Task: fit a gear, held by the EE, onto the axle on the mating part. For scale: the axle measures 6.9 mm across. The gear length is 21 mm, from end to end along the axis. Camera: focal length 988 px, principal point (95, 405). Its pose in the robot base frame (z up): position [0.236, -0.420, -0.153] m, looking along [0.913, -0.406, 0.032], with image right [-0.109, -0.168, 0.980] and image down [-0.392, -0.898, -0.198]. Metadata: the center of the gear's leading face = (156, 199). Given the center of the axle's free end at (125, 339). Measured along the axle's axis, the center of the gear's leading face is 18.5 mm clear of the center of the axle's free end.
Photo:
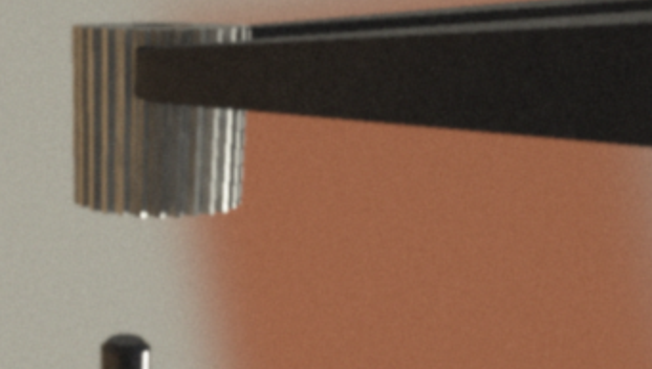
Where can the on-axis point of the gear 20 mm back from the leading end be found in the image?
(160, 35)
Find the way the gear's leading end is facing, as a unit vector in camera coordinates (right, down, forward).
[0.00, 0.92, 0.39]
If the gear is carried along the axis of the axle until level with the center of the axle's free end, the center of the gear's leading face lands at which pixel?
(153, 334)
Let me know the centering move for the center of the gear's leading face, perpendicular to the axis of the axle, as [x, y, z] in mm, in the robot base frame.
[-1.6, 0.7, -4.1]
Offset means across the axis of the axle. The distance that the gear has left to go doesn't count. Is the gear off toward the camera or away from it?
away
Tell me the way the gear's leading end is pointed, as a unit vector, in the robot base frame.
[0.00, -0.99, -0.17]
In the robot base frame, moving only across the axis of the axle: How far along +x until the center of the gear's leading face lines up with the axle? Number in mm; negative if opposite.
-1.6
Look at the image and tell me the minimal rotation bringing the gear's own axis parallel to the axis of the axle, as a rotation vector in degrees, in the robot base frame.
[0, 0, 0]
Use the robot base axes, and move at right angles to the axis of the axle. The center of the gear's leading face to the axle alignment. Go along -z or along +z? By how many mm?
-z, 4.1 mm
